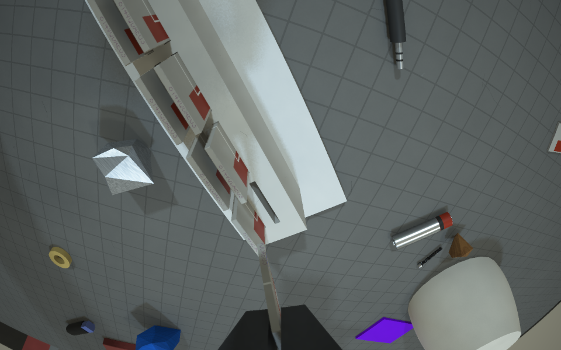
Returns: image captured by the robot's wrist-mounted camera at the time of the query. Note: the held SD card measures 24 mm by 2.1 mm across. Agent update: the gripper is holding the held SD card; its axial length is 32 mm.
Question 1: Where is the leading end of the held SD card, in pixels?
[266, 268]
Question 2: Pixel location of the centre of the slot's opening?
[265, 203]
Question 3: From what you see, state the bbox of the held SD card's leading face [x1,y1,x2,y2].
[256, 242, 275, 289]
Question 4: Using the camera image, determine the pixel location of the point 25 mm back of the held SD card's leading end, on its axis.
[279, 331]
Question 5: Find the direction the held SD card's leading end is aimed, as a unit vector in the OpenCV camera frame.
[-0.16, -0.49, 0.86]
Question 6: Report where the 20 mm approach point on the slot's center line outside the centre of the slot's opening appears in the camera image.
[266, 236]
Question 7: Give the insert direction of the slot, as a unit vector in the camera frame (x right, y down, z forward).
[-0.05, -0.54, 0.84]
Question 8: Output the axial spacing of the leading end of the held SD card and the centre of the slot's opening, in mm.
35.2 mm
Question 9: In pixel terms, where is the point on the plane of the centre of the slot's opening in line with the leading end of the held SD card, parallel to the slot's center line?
[265, 203]
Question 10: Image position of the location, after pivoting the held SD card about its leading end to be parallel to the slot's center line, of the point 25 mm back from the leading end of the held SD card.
[268, 334]
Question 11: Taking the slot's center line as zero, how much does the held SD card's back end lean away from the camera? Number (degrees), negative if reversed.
-3
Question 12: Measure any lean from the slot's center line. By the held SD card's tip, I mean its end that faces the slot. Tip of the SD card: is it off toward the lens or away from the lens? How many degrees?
Away from the lens, 3°
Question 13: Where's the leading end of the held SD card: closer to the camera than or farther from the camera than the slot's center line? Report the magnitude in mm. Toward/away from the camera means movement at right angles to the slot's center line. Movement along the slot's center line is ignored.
closer, 0.1 mm
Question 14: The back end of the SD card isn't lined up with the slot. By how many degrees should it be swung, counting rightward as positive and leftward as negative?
-7°
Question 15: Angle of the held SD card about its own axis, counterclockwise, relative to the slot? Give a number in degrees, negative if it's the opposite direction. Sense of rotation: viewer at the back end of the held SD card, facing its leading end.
-16
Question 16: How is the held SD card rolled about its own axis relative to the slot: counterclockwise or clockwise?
clockwise
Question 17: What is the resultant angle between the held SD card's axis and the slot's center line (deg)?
7°
